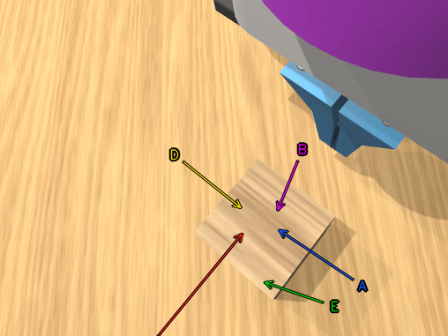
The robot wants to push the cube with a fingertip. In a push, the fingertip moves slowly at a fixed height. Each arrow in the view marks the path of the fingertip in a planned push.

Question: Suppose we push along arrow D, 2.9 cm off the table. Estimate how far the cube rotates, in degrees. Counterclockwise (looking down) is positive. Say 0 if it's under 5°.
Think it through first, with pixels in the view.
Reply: The push goes from (183, 162) to (240, 207).
In the view, it goes mostly right.
The center of mass is at (267, 232).
The push's line passes through the center of mass.
Pushing right, through the center of mass, slides it with almost no turn.
Answer: 0
